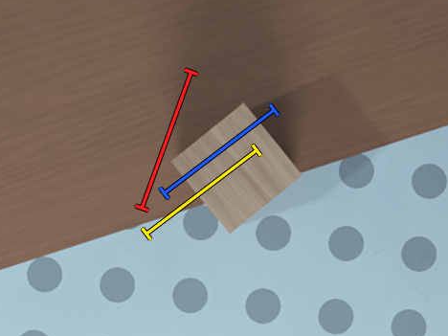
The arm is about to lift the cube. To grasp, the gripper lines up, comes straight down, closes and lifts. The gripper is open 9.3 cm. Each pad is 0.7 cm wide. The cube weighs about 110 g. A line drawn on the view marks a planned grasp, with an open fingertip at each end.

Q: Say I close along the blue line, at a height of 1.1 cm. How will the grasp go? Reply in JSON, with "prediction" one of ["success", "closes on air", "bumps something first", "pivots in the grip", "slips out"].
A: {"prediction": "success"}
